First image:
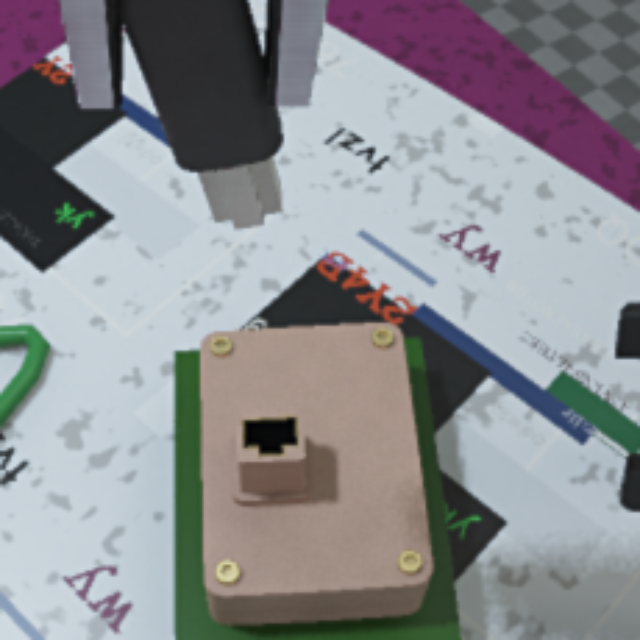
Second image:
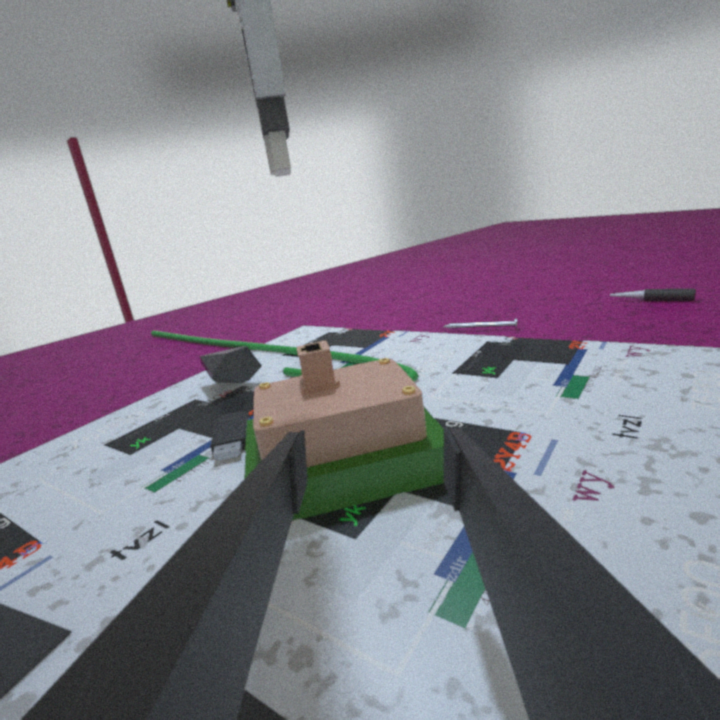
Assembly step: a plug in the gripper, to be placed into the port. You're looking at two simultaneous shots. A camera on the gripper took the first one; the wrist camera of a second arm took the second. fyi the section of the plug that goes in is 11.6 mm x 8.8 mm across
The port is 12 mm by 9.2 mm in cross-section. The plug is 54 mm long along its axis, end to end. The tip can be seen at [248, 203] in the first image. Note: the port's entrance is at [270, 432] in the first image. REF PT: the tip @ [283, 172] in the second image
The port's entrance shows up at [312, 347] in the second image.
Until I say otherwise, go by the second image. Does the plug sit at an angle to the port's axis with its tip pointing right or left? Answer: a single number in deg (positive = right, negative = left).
0

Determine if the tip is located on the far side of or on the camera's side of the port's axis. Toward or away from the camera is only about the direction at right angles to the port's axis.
Far side

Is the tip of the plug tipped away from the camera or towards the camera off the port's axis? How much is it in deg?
Towards, 10 degrees

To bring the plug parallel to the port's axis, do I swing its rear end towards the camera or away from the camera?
Towards
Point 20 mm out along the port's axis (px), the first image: [269, 387]
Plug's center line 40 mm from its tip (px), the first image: [190, 24]
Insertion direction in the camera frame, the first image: [0.08, 0.61, 0.79]
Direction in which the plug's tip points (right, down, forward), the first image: [0.25, 0.60, 0.76]
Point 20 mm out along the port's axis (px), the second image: [305, 306]
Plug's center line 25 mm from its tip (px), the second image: [271, 110]
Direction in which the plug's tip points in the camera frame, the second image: [0.16, 0.97, 0.16]
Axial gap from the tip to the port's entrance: 78 mm
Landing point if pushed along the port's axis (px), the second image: [314, 345]
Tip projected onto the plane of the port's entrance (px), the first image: [258, 428]
